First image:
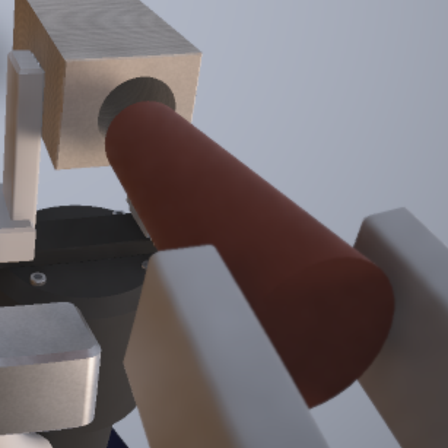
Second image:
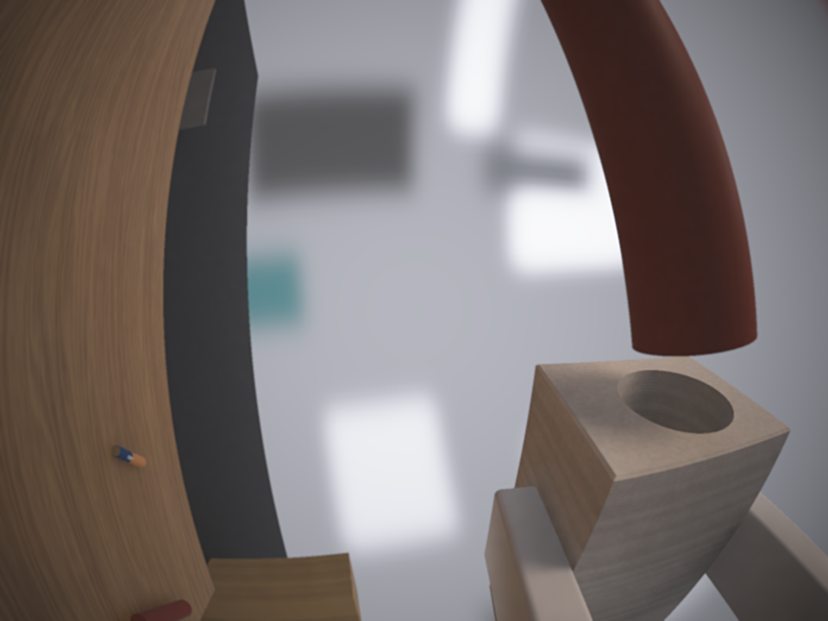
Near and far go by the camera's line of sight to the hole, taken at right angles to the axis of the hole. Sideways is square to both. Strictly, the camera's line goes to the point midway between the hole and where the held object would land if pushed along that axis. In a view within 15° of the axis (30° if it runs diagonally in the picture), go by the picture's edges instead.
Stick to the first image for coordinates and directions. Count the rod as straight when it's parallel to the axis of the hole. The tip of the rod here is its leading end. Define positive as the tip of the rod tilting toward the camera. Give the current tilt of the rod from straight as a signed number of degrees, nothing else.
-18

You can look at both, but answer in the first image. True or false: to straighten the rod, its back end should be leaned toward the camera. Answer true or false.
false

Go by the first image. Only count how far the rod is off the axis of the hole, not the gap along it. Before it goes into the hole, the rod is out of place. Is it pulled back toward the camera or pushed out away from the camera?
Pushed out

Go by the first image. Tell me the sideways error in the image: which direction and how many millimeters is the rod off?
Left, 2 mm

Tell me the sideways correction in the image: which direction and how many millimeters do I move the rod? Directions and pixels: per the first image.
Right, 2 mm
